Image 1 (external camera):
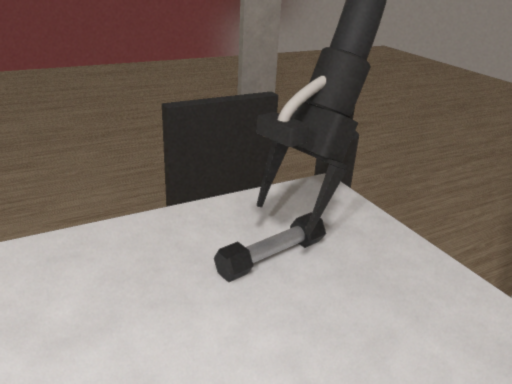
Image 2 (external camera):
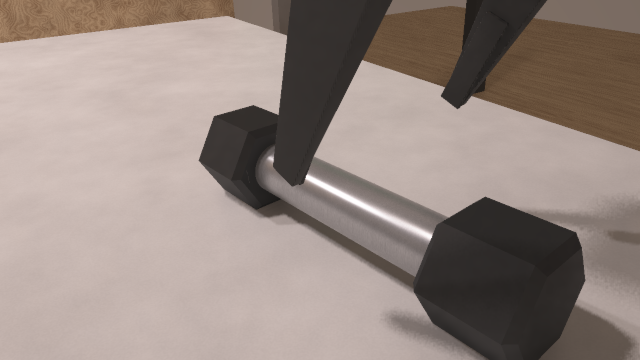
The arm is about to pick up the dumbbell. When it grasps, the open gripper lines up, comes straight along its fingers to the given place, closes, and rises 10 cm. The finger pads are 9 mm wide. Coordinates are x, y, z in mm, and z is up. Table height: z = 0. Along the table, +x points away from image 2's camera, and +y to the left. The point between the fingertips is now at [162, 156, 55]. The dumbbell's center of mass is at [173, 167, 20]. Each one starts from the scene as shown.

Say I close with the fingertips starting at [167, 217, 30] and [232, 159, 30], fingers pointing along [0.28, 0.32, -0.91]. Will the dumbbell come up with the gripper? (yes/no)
no

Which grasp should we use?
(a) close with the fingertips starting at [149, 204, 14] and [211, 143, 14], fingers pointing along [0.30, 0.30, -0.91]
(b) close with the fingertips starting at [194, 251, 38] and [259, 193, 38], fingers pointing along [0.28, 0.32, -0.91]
(a)

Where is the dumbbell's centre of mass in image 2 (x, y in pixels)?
[349, 204]
